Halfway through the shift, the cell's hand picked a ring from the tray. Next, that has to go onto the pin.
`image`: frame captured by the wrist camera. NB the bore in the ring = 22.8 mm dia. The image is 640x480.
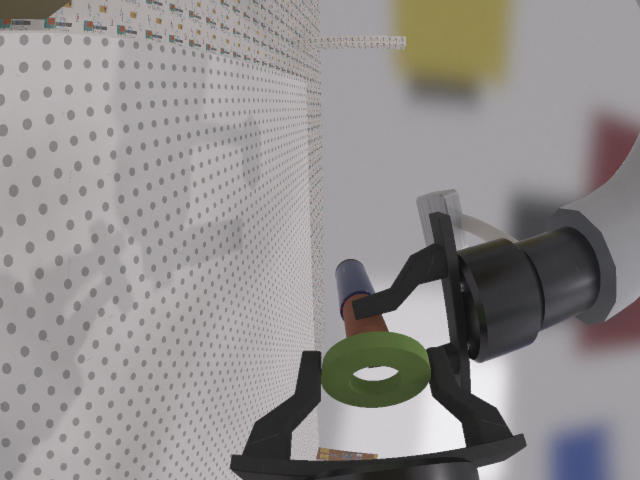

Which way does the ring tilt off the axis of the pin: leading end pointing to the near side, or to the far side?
near side
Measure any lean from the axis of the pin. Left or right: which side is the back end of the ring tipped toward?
Left
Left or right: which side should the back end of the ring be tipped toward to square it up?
Right
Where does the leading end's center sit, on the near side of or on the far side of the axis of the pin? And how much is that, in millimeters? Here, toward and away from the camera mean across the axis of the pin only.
near side, 0.2 mm
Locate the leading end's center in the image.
(375, 366)
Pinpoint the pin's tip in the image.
(370, 345)
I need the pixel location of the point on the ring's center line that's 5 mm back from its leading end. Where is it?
(375, 375)
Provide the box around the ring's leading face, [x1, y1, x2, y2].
[322, 330, 427, 393]
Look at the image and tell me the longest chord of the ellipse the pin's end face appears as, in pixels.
45 px
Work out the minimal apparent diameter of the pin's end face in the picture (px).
38 px
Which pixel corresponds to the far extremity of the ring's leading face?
(384, 392)
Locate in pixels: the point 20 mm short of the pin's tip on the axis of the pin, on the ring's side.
(376, 368)
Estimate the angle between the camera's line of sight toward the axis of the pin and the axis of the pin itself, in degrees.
32°
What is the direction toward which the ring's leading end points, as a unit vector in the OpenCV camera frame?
[0.09, -0.50, 0.86]
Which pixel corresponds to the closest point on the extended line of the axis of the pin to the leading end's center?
(375, 366)
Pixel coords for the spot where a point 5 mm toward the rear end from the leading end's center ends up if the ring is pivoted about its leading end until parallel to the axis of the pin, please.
(377, 372)
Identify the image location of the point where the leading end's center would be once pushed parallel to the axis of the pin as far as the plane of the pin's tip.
(369, 345)
